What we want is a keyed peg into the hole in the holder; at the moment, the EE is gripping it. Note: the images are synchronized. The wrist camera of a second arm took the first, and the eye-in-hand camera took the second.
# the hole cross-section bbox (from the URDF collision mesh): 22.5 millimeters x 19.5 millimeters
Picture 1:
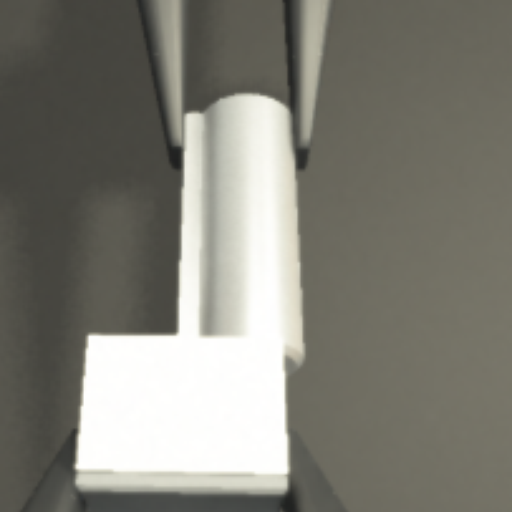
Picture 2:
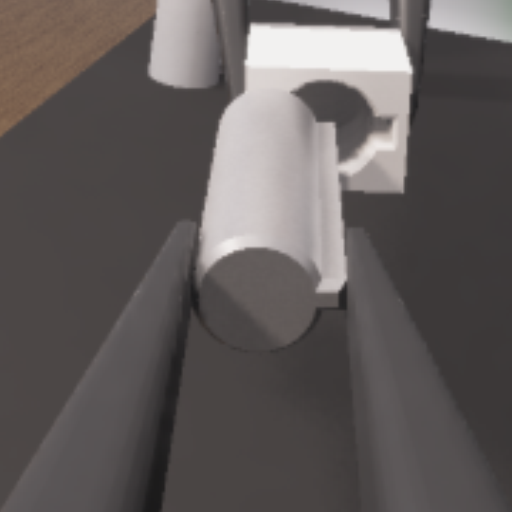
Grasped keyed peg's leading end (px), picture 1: (249, 366)

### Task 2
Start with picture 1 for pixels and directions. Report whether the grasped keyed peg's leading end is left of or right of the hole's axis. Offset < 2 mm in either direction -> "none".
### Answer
Right

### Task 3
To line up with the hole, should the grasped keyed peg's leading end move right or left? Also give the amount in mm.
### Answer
Left, 10.9 mm
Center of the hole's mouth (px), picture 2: (325, 130)
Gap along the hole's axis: 0.2 mm

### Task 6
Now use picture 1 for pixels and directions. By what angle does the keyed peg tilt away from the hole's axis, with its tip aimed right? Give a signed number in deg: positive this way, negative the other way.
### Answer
0
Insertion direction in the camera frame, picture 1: [-0.02, 0.83, -0.55]
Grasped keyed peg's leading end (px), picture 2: (268, 131)
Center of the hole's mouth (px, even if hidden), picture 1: (186, 365)

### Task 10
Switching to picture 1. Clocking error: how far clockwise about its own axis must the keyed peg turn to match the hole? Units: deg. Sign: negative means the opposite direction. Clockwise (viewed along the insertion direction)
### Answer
3

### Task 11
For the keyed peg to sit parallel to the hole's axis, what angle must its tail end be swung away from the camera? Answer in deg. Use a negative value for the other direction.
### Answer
0
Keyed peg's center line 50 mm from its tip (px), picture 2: (258, 286)
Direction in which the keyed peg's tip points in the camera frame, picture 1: [-0.03, 0.84, -0.55]
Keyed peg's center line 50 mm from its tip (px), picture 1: (246, 131)
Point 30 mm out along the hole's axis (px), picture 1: (189, 215)
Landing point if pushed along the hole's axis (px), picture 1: (249, 367)
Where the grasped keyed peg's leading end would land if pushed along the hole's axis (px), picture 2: (268, 131)
